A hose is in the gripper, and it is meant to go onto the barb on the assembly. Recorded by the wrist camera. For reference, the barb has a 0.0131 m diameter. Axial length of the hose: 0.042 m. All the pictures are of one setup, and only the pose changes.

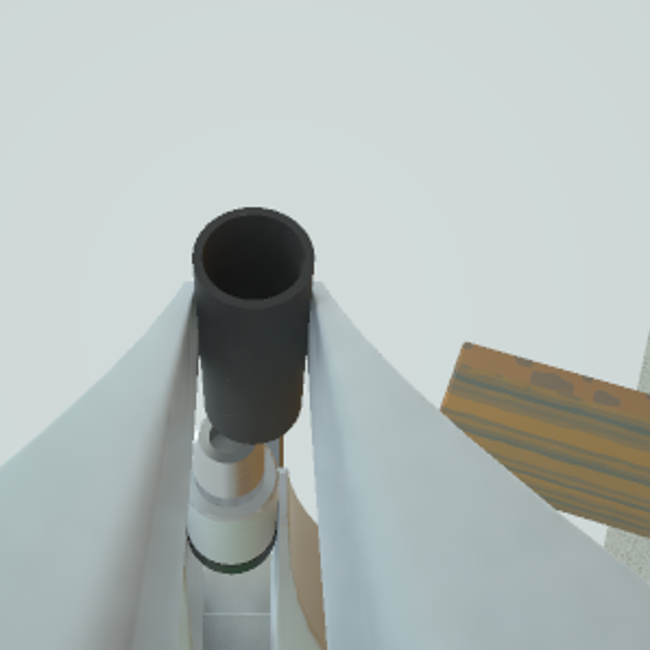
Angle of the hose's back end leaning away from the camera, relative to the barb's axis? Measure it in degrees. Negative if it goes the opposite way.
0
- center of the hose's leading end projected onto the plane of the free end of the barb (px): [252, 430]

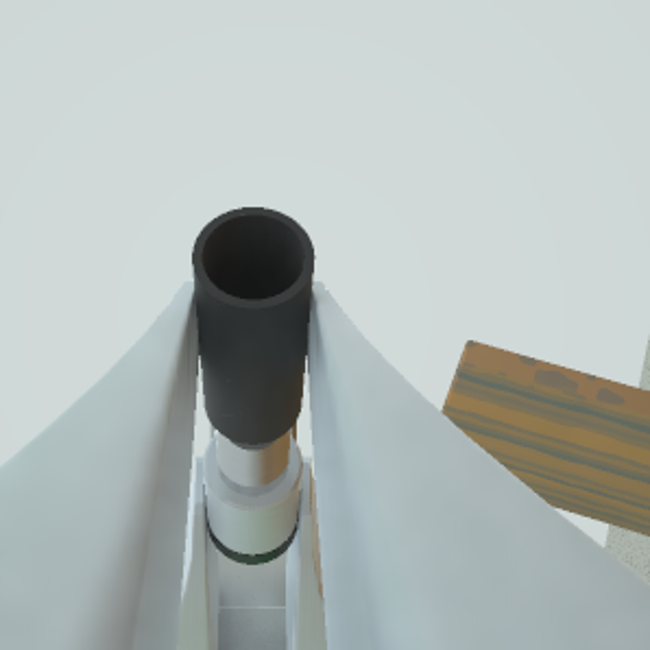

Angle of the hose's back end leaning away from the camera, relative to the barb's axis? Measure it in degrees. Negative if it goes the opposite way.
0
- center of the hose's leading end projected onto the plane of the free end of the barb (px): [253, 422]

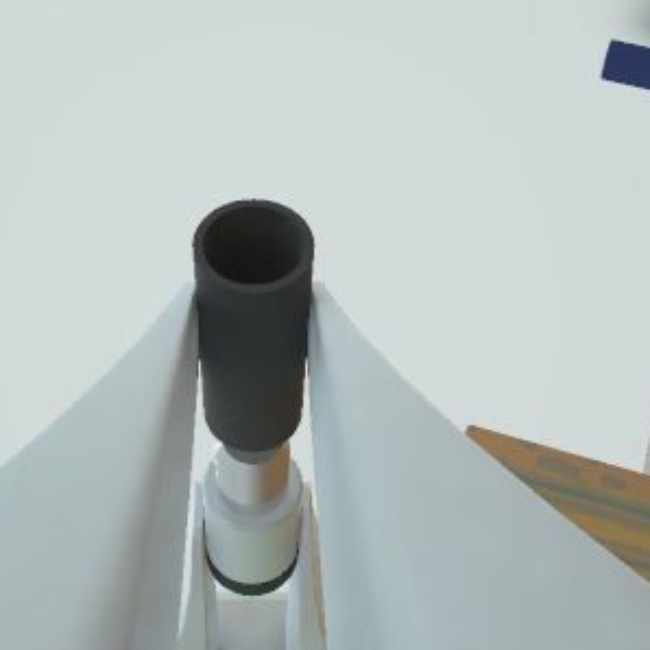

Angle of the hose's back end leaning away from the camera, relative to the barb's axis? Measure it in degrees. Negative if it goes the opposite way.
0
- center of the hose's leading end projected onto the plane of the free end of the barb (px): [252, 437]

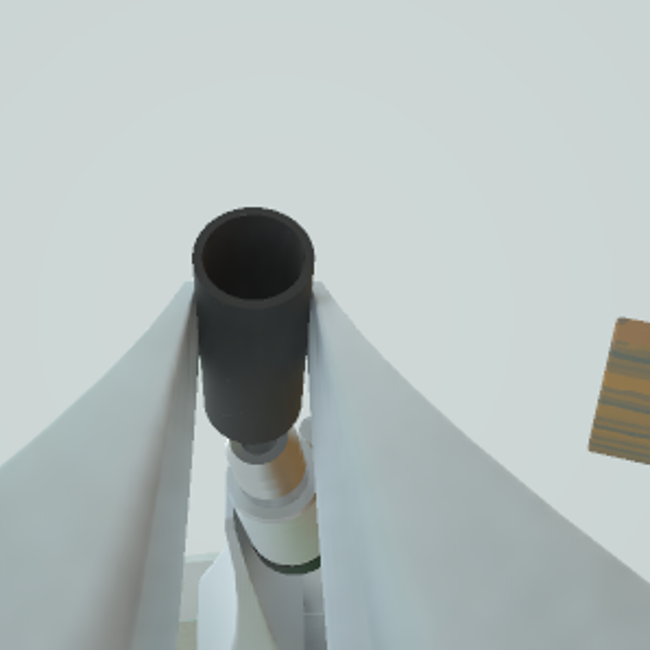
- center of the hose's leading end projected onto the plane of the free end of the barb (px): [262, 426]

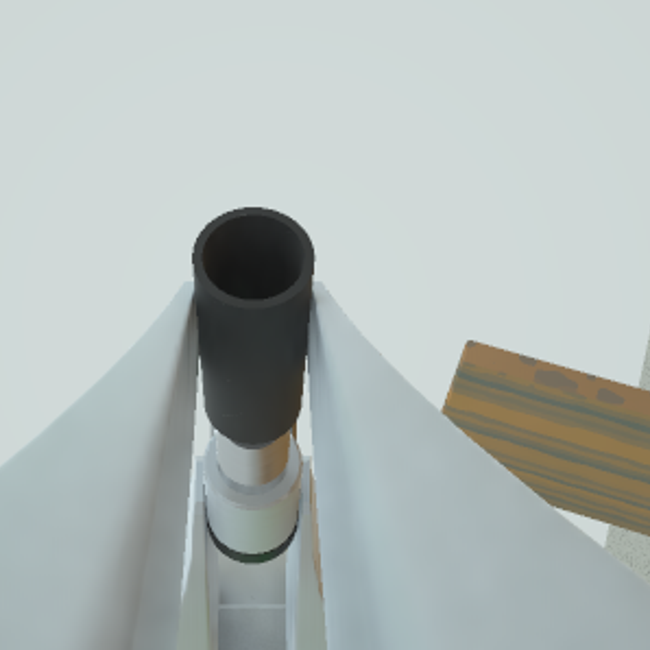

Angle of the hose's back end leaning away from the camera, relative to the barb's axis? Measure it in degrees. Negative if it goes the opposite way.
0
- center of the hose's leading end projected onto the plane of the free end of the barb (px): [252, 422]
